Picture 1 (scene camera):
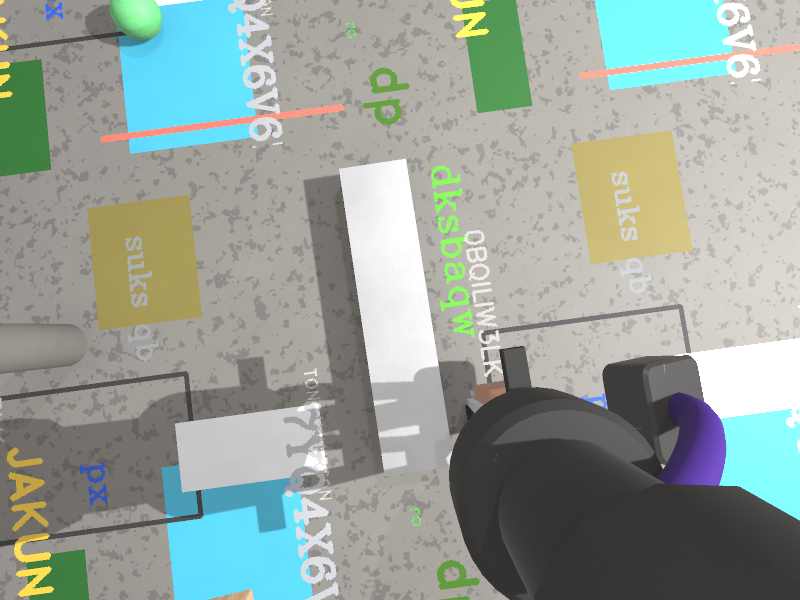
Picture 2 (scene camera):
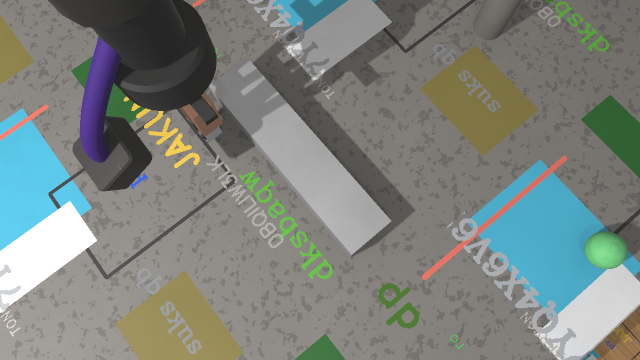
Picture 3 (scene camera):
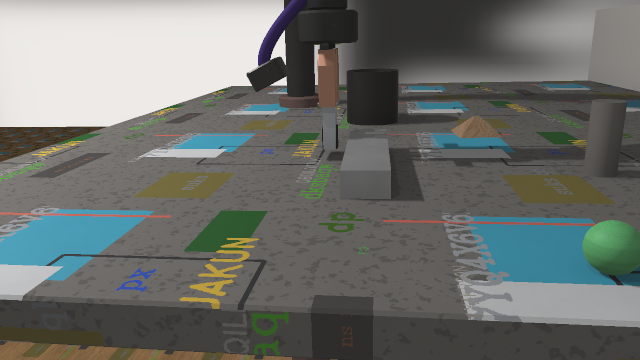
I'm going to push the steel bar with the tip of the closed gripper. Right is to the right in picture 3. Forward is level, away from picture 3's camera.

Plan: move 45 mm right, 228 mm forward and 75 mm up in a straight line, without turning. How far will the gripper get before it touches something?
About 195 mm
